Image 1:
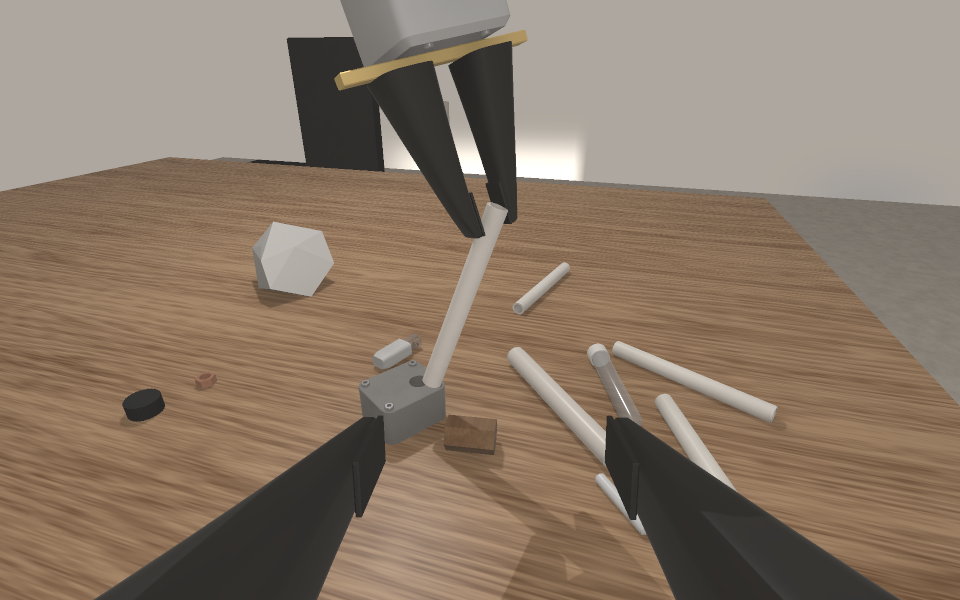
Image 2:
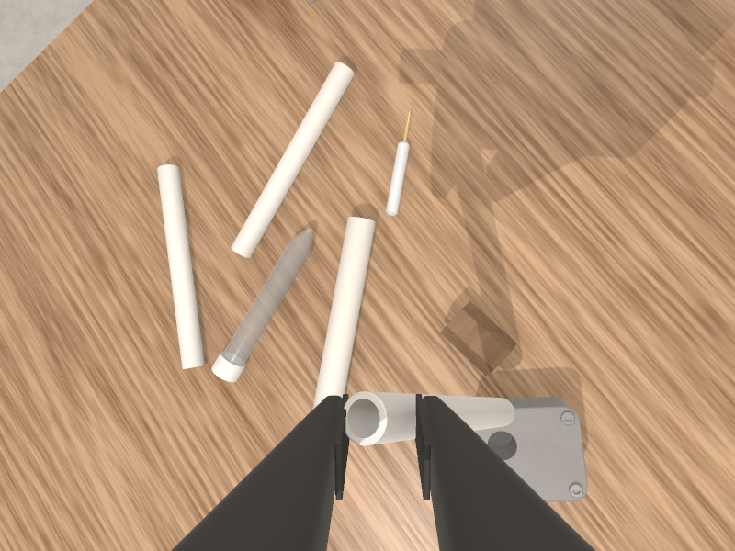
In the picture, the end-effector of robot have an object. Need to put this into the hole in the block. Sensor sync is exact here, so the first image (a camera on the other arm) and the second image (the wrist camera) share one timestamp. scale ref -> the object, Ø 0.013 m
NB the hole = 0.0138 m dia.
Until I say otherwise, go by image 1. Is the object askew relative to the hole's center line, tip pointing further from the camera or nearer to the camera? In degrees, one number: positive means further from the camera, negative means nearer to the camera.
0
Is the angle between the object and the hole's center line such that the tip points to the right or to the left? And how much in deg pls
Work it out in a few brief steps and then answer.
Tip at (431, 381)
50 mm back along its center line: (455, 319)
If it were straight, that would be at (428, 317)
The difference has a component of 26.6 px to the right
At about 1.57 px/mm, that's 26.6 / 1.57 = 16.9 mm
Its back end leans asin(16.9 / 50) = 20° that way, so its tip points to the left
Final answer: left, 20°
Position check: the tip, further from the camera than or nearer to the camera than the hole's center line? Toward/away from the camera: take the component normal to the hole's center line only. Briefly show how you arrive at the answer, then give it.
Image 1: tip at (431, 381), hole at (418, 381)
Image 2: tip at (500, 412), hole at (502, 445)
Let g be the gap along the axis, d the offset away from image 1's camera, and s the offset to the right in image 1
s ≈ 9.0 mm
In image 1 it looks -1.2 mm out along the axis: 0.81 g + 0.59 d - 0.01 s = -1.2
In image 2 it looks 2.4 mm across the axis (right is positive): -0.62 d - 0.79 s = 2.4
Solving: g = 9.8 mm, d = -15.3 mm
Final answer: nearer
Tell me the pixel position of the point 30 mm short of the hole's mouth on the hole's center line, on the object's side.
(416, 345)
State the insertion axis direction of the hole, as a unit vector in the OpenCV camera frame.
[0.00, 0.89, 0.45]
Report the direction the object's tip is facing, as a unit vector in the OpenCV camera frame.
[-0.34, 0.86, 0.38]
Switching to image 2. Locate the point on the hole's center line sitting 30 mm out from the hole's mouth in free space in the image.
(506, 464)
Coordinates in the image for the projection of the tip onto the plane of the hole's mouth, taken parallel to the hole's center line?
(499, 408)
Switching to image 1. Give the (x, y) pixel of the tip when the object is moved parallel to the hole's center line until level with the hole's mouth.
(432, 393)
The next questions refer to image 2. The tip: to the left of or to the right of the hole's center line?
left
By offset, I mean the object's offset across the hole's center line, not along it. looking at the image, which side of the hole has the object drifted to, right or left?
left
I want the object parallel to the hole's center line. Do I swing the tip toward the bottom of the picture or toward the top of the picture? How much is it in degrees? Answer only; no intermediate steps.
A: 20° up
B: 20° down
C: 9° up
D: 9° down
C
